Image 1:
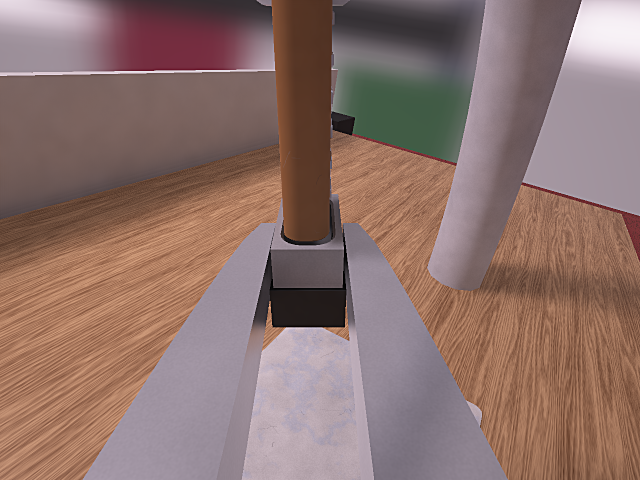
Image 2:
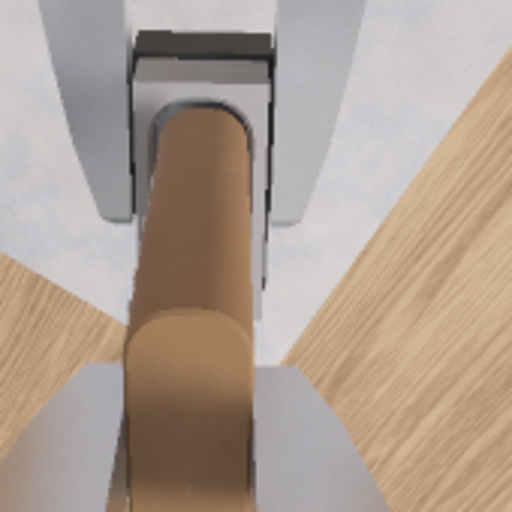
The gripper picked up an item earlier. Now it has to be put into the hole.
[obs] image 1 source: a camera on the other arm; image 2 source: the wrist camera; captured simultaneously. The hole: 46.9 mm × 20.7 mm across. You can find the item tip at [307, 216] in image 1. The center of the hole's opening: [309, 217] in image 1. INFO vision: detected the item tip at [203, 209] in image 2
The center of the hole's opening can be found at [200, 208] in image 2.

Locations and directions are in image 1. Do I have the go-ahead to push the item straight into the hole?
Yes. It's lined up and straight, so push it straight in.

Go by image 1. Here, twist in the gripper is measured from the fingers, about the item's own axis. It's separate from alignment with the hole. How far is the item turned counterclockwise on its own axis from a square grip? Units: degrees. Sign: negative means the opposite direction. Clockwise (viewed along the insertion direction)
0
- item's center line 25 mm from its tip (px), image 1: [306, 163]
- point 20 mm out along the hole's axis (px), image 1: [308, 175]
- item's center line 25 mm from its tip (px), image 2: [200, 254]
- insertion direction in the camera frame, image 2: [-0.01, -0.53, 0.85]
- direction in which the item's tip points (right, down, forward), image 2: [-0.01, -0.52, 0.85]
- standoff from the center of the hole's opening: 0.3 mm
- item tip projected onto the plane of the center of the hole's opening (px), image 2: [203, 208]
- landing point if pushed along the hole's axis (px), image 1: [307, 217]
